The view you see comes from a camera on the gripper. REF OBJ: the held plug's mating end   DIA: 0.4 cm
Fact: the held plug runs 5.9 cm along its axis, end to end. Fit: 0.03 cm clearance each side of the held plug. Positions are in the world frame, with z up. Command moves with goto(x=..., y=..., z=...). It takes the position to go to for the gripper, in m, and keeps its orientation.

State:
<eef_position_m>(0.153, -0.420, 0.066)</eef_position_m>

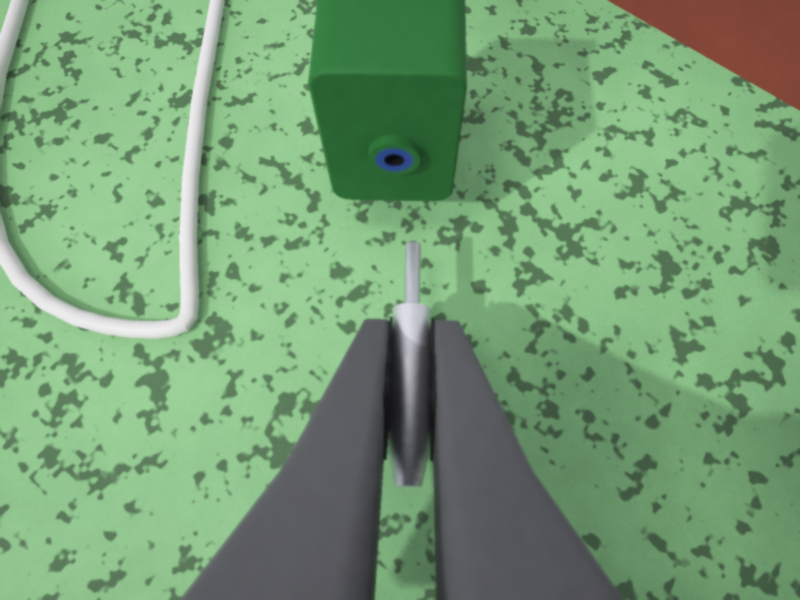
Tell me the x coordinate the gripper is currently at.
0.153 m
